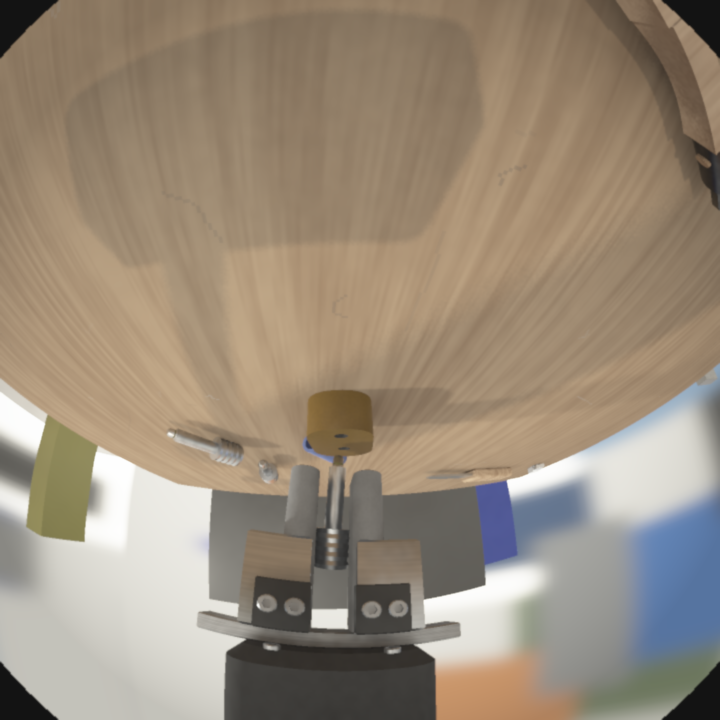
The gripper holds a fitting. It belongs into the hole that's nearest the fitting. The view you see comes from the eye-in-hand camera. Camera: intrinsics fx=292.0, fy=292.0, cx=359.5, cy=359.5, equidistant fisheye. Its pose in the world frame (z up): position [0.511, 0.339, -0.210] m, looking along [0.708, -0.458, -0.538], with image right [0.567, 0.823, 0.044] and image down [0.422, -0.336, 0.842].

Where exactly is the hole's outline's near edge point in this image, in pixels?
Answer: (343, 447)

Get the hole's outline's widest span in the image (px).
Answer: 12 px

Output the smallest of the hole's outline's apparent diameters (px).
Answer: 3 px

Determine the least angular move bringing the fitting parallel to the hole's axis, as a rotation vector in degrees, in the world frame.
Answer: [-5, 3, 0]

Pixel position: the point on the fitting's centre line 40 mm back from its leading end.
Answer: (331, 554)

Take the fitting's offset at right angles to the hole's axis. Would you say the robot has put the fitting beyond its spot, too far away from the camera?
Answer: Yes

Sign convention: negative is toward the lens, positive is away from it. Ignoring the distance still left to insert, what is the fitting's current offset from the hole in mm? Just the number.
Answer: 2.7

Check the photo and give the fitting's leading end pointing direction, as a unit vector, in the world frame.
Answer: [0.04, 0.09, -0.99]

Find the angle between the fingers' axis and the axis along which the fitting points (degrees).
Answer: 14°

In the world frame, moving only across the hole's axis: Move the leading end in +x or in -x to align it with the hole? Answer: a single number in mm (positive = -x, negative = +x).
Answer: 0.8

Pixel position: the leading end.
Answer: (338, 456)

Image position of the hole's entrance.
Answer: (343, 448)

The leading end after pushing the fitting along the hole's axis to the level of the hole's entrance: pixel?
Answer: (338, 450)

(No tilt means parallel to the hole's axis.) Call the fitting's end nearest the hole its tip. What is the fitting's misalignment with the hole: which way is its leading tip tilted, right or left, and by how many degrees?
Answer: Right, 6 degrees

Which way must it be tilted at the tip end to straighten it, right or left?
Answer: left

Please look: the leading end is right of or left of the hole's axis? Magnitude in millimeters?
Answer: Left, 2.2 mm

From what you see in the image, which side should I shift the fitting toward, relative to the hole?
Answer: The right

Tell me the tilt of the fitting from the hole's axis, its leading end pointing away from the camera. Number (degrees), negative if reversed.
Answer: -1

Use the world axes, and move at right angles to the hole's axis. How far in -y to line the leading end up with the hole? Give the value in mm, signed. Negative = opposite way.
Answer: -3.3

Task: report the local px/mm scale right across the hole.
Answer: 2.5

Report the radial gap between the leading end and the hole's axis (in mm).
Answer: 3.4 mm
